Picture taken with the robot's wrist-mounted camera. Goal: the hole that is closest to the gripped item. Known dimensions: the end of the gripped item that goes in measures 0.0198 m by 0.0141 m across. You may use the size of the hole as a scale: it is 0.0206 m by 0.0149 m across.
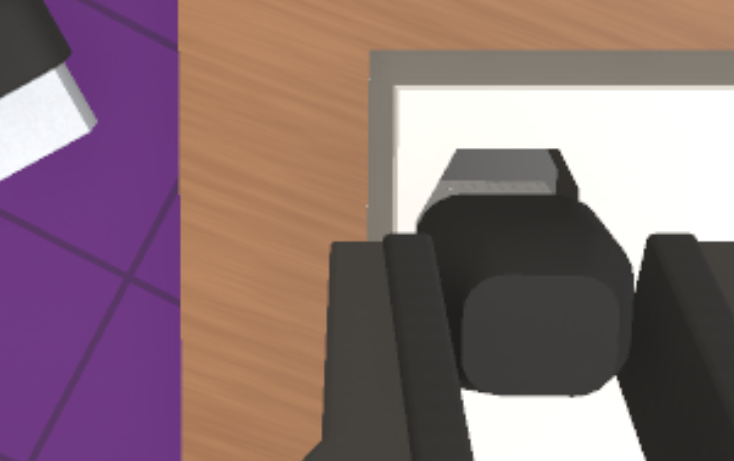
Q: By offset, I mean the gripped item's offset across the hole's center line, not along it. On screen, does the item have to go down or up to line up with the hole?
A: Up

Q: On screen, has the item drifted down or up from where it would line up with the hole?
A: Down

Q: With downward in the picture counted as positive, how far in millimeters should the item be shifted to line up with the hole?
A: -2 mm

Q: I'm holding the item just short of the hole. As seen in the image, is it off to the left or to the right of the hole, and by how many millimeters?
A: To the left, 4 mm

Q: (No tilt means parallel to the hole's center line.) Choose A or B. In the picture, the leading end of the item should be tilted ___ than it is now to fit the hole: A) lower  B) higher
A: A

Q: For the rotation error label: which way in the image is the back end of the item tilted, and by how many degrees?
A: Left, 2°

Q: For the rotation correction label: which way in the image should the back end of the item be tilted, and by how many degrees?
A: Right, 2°
